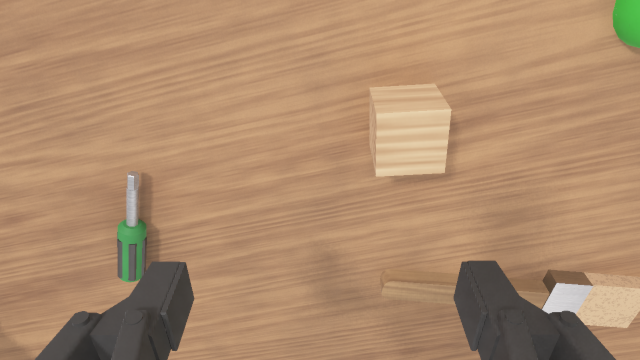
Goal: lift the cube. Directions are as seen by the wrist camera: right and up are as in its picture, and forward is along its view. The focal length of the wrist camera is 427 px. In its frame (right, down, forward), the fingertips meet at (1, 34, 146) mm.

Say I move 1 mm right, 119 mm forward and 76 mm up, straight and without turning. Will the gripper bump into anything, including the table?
Yes

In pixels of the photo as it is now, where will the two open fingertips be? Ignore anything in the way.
(249, 113) and (396, 113)

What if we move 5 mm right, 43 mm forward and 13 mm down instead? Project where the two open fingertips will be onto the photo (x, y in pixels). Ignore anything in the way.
(231, 286) and (436, 285)
